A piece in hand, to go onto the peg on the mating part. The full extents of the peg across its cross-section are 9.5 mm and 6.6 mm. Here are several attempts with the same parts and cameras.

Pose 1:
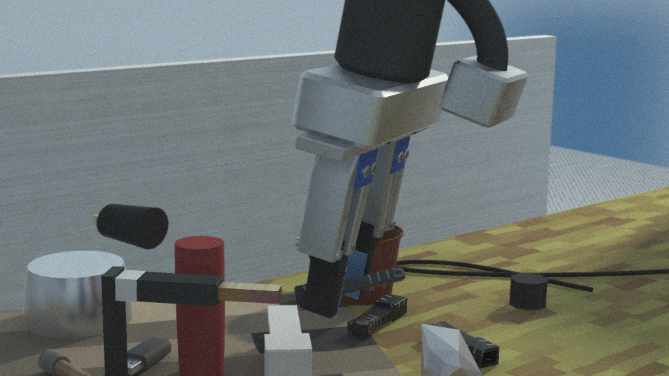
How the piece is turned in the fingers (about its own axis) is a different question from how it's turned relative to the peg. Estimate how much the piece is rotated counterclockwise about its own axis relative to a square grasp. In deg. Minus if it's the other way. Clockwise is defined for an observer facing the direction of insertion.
-15

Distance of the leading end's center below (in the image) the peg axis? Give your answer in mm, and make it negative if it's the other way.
1.4

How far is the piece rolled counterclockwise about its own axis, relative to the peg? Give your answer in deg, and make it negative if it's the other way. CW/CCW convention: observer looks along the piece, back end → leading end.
-22

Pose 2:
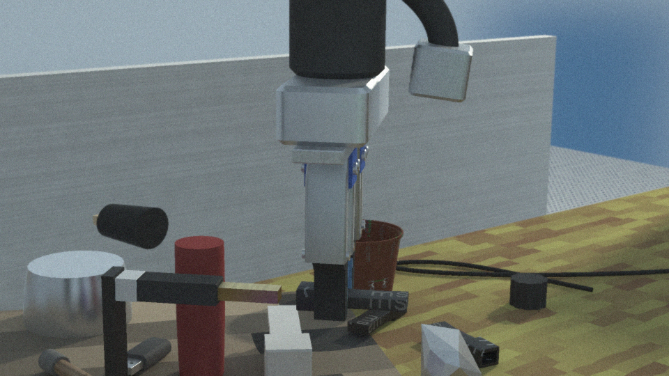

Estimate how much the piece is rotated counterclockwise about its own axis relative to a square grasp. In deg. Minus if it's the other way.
0

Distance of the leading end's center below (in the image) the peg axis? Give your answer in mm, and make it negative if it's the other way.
0.0

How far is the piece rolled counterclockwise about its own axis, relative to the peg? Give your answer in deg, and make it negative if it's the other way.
0

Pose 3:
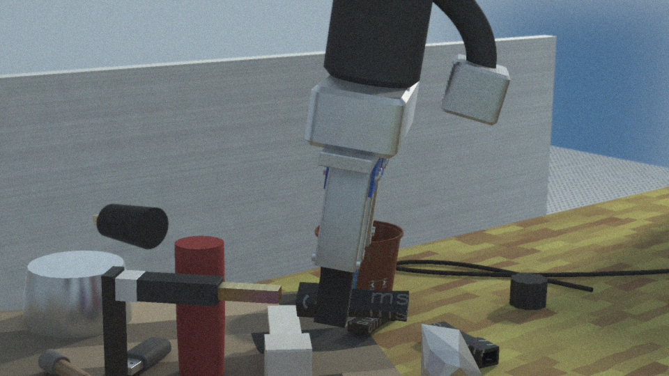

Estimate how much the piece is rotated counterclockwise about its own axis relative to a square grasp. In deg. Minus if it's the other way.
30

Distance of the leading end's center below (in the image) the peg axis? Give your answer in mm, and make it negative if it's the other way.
1.7

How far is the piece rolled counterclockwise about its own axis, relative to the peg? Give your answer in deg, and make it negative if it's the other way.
30

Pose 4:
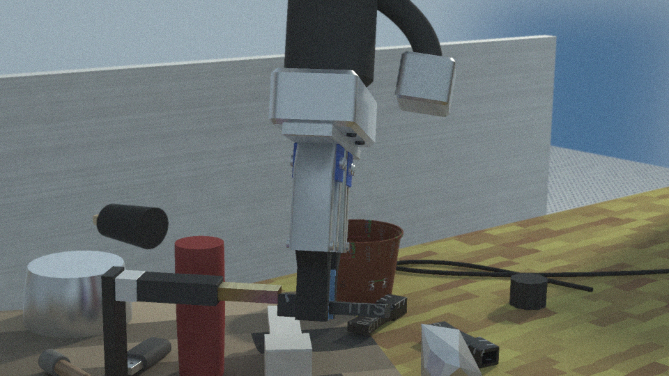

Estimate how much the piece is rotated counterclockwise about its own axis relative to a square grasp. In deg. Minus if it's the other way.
0

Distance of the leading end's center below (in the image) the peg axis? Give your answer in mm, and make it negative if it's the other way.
4.8

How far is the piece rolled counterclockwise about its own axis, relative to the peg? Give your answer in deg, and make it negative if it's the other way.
-17

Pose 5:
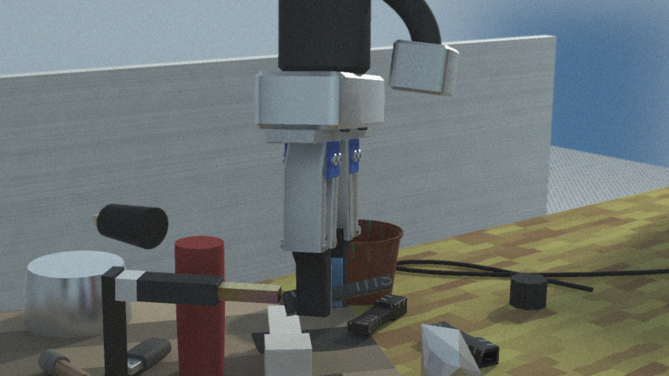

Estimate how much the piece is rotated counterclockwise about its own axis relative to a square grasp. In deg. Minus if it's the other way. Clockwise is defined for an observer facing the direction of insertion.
-14

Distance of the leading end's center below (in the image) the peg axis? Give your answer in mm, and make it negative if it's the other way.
4.7

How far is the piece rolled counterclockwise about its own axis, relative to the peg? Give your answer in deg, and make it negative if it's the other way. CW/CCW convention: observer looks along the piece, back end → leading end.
-26
